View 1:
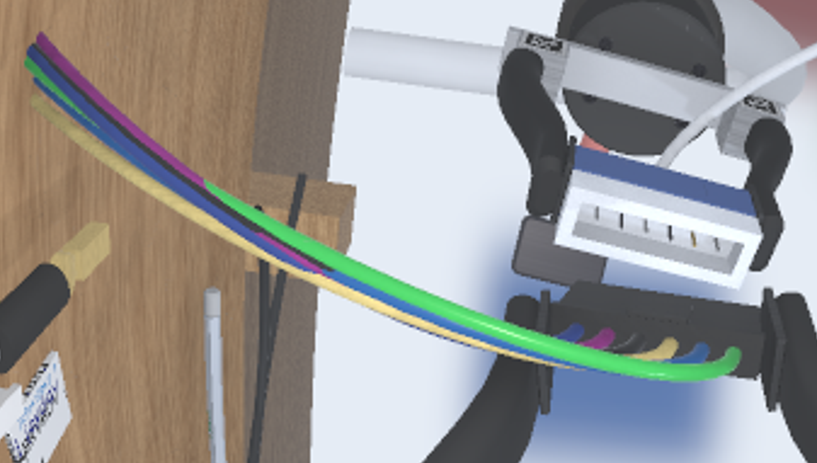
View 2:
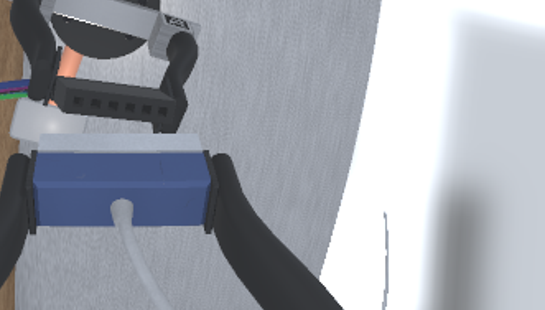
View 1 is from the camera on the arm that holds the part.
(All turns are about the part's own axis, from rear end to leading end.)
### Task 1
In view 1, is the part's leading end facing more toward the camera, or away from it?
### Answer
Away

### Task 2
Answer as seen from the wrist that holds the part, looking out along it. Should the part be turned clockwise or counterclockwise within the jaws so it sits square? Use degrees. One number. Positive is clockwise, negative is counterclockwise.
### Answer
-6
